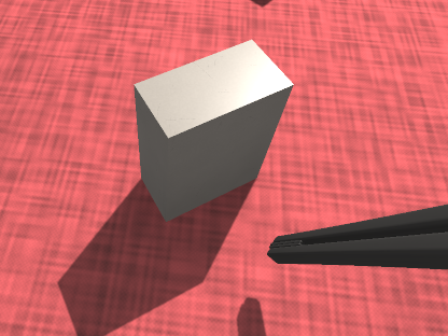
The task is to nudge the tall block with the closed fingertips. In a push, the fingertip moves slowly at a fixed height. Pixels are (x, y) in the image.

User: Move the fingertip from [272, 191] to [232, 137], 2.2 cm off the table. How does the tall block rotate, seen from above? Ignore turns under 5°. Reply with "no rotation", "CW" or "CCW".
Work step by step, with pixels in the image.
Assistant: In the image, it goes mostly up.
The center of mass is at [205, 138]. Projected to the push's height, it's at [202, 153].
The push's line passes right of the center of mass.
Pushing up, right of the center of mass, turns it counterclockwise.
Answer: CCW
